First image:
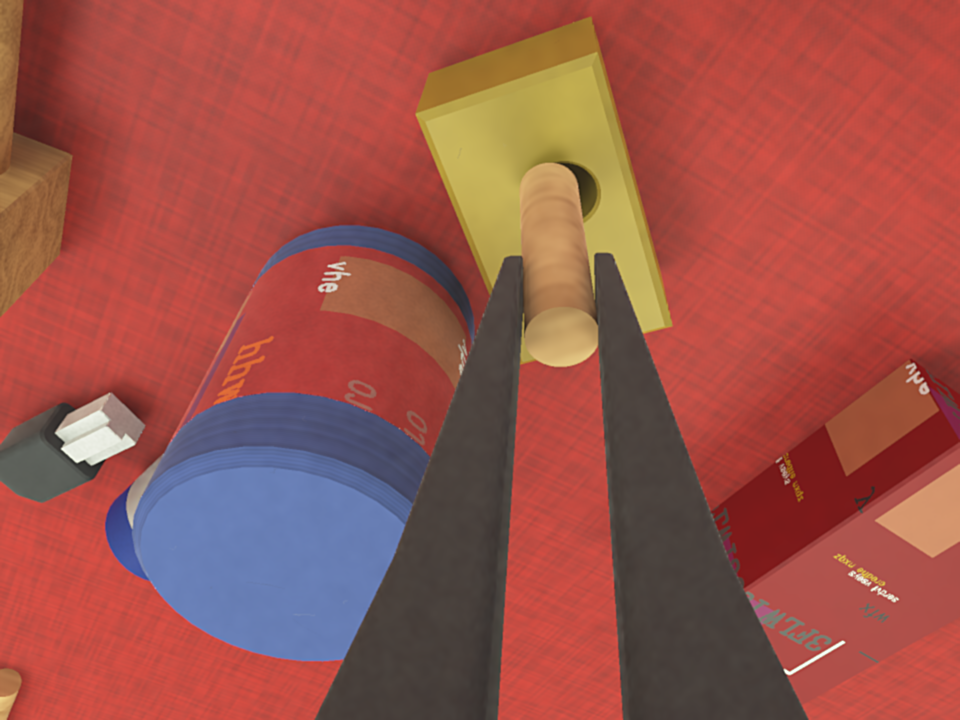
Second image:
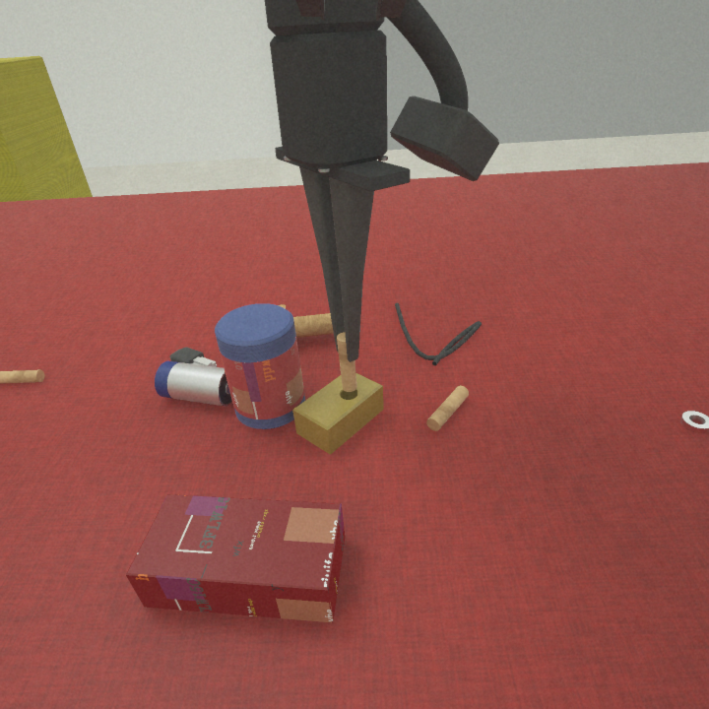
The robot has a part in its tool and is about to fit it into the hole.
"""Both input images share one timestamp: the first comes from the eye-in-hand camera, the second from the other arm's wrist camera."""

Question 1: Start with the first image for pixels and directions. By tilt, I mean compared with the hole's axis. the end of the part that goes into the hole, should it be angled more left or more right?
right
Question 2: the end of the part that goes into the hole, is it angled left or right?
left
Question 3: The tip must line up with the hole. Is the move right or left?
right
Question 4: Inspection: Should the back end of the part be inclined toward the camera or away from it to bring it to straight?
The back end should be inclined 2° toward the camera.
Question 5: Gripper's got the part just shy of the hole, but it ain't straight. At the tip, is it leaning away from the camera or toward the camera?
Toward
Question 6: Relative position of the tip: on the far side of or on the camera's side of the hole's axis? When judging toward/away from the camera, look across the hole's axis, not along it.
camera's side
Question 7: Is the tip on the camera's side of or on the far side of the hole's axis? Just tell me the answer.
camera's side
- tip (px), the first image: [548, 189]
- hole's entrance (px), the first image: [563, 195]
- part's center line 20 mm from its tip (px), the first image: [554, 254]
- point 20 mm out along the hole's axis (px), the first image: [566, 254]
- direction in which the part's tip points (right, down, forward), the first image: [0.02, -0.62, 0.79]
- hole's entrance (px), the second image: [348, 393]
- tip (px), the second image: [349, 387]
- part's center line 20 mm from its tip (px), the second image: [347, 362]
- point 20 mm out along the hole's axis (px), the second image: [346, 368]
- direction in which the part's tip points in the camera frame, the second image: [0.07, 0.79, 0.61]
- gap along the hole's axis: 2.6 mm
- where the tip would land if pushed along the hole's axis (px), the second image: [350, 390]
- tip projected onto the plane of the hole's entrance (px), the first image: [548, 183]
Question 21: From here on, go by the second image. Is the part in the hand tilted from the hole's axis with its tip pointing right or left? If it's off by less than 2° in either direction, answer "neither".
neither
